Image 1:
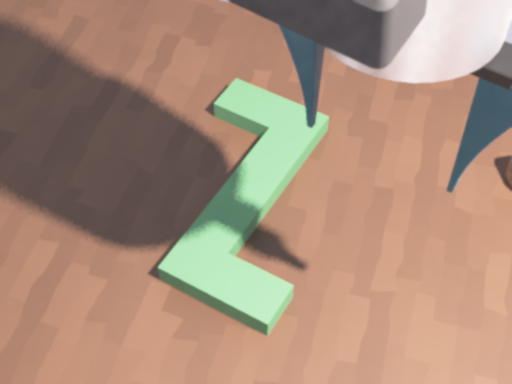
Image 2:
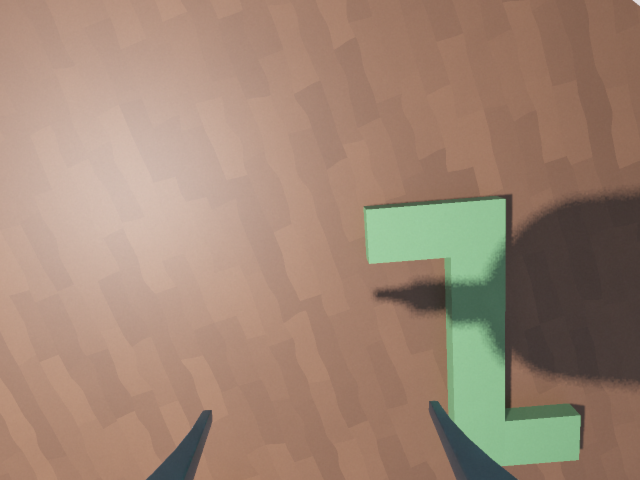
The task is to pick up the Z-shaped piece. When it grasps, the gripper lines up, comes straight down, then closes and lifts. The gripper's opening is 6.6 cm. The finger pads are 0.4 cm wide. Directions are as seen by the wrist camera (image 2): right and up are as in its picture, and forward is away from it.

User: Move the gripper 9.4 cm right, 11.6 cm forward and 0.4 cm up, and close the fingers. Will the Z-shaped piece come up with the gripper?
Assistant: Yes
